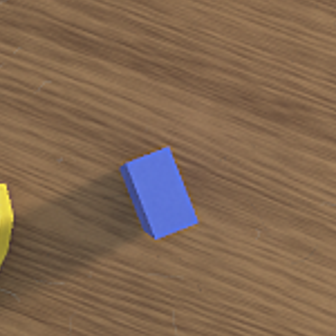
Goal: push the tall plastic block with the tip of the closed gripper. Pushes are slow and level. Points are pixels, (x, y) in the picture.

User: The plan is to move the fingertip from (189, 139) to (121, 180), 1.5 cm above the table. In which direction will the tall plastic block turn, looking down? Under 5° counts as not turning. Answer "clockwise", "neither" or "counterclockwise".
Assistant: counterclockwise
